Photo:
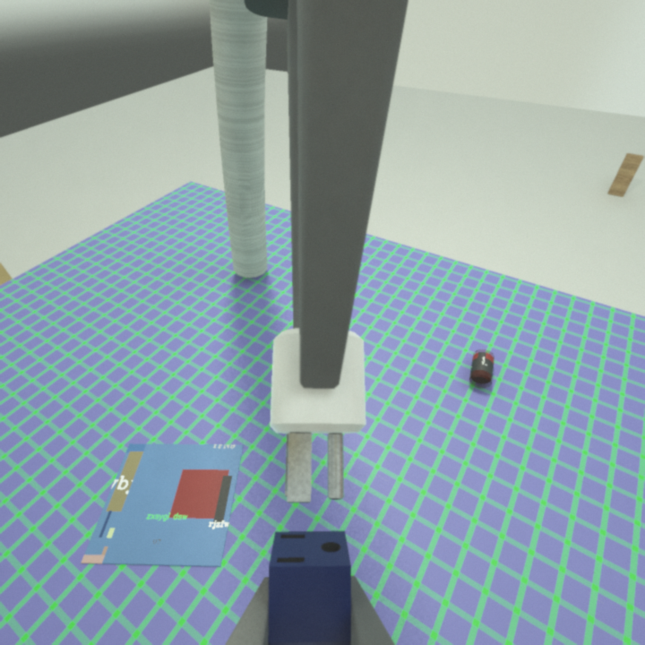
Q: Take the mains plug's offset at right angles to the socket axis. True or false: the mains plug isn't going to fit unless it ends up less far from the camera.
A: False
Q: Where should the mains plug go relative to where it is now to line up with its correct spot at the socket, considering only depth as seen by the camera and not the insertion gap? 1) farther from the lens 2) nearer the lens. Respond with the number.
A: 1
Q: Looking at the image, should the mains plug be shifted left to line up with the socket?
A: Yes
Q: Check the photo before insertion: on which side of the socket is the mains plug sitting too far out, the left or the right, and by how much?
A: The right, 1.4 mm
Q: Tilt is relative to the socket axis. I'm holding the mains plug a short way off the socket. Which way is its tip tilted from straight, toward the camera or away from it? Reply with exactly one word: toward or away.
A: toward
